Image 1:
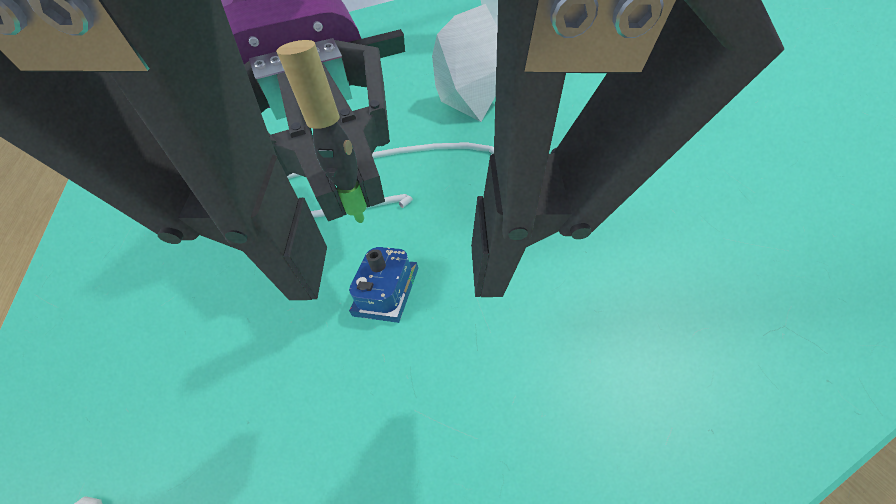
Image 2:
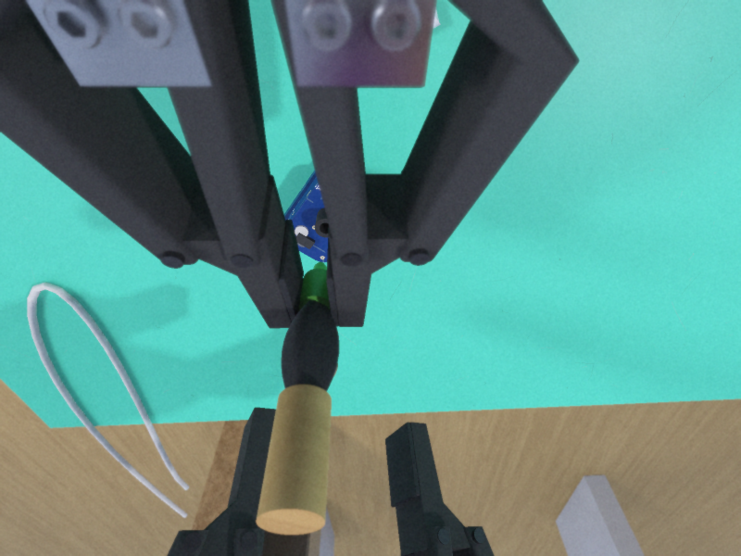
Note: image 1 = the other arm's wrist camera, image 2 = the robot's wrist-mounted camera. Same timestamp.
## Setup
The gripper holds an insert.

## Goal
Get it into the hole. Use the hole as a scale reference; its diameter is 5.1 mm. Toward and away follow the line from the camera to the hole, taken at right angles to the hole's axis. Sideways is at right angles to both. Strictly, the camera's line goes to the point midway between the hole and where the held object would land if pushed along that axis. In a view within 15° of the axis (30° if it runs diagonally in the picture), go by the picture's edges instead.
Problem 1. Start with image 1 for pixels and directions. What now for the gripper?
It's lined up and straight, so guide it straight in.
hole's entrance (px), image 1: (373, 255)
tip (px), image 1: (360, 221)
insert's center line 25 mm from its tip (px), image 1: (345, 181)
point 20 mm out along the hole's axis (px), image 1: (363, 229)
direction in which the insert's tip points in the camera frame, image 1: [0.09, 0.67, 0.74]
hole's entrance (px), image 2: (325, 228)
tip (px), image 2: (320, 264)
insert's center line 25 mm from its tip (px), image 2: (315, 314)
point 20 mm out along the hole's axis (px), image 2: (321, 256)
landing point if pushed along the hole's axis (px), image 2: (326, 228)
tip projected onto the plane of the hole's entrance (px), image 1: (374, 254)
